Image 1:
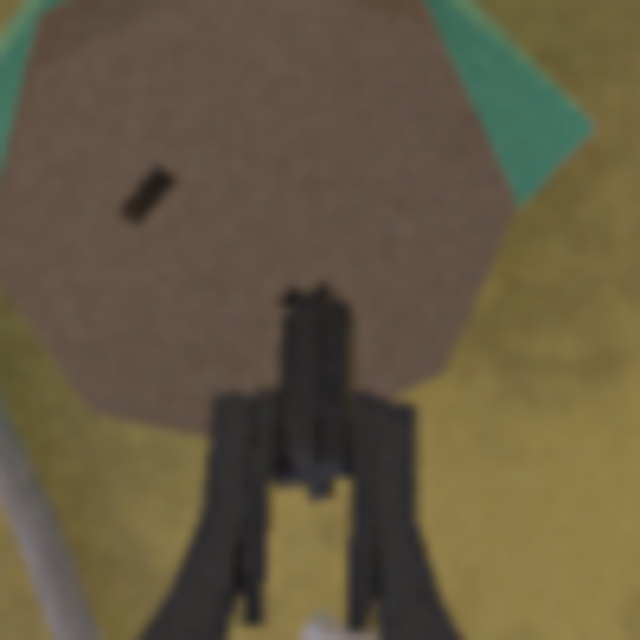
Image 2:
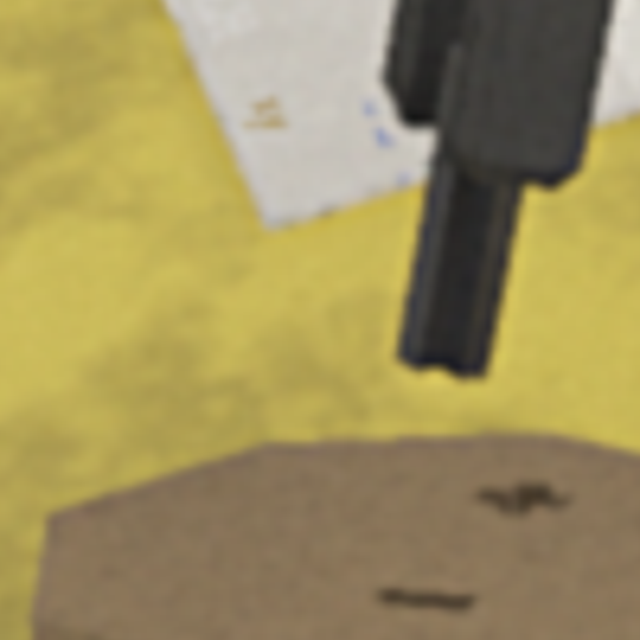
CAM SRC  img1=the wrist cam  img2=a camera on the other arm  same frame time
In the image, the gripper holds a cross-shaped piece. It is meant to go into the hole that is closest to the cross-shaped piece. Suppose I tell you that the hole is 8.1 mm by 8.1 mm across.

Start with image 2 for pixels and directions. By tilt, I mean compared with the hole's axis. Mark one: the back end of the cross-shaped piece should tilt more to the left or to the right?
left
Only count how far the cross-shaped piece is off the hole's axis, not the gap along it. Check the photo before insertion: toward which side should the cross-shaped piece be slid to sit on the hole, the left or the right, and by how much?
The right, 6.0 mm
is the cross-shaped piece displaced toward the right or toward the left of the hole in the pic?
toward the left
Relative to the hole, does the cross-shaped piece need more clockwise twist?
No.
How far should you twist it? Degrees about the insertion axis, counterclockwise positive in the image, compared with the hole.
+31
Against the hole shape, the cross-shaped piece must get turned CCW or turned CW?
CCW
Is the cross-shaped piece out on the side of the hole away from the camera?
No
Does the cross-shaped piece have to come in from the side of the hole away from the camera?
No
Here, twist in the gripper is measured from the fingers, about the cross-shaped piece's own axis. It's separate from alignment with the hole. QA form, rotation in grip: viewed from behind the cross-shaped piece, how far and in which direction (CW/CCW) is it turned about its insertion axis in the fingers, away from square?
19° CCW
